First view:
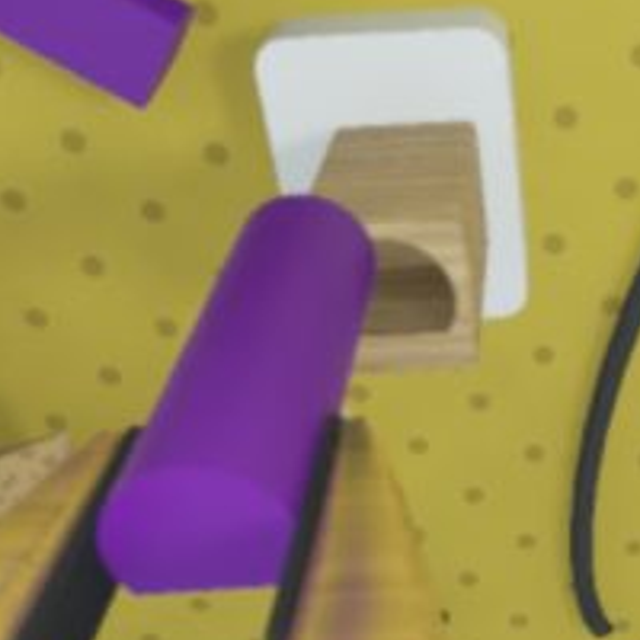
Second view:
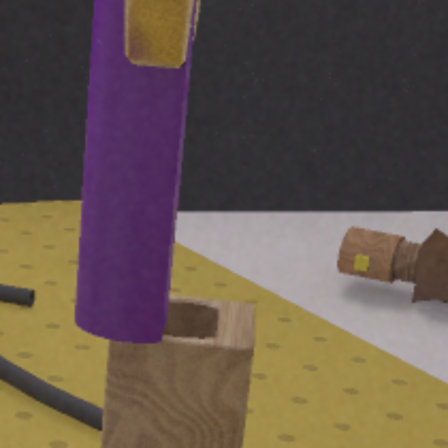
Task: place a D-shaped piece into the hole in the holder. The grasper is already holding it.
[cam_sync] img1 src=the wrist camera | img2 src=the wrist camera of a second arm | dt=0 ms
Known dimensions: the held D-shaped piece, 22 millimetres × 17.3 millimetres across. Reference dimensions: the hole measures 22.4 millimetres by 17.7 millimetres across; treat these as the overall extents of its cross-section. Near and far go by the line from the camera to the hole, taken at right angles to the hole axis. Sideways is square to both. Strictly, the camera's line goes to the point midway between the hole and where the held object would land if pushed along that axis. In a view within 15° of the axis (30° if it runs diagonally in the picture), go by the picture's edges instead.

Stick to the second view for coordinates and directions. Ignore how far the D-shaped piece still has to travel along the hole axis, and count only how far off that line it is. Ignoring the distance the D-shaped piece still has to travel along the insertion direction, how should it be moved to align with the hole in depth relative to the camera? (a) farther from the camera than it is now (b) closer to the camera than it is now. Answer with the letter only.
a

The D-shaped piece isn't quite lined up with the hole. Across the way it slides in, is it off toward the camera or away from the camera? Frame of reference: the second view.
toward

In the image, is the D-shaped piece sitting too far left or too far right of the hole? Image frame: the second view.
Left

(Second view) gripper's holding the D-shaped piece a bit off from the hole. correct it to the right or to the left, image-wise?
to the right

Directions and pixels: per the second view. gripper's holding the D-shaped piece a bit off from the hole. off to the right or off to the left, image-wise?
to the left
